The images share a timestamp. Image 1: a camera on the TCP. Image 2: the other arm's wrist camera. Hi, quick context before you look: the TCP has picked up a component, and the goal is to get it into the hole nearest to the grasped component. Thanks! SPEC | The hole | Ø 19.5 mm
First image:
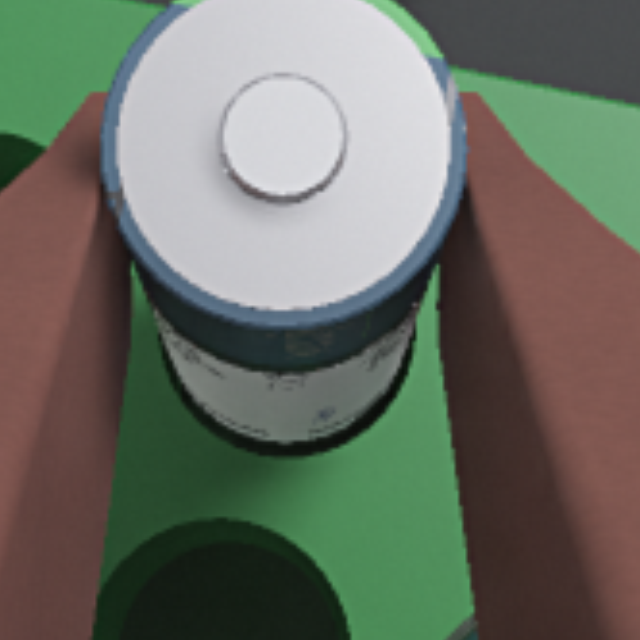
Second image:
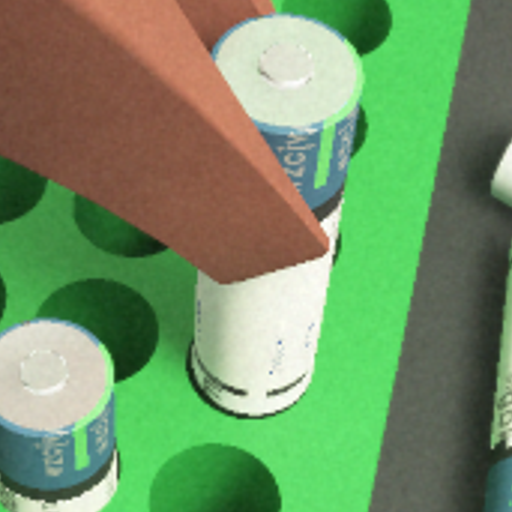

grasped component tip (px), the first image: (286,316)
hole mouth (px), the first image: (287,324)
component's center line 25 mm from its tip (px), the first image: (285,265)
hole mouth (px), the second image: (249,364)
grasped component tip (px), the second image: (253,363)
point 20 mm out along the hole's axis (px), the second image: (257,290)
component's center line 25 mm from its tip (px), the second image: (263,269)
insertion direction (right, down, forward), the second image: [-0.07, 0.44, 0.90]
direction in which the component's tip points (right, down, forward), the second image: [-0.07, 0.44, 0.89]
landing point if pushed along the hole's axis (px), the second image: (252,364)
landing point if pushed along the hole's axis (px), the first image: (286,316)
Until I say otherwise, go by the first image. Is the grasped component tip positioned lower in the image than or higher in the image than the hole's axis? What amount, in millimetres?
higher, 1 mm
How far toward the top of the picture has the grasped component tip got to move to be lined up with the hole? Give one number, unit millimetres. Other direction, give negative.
-1
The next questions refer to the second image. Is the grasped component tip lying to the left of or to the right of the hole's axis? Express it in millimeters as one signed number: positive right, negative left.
1
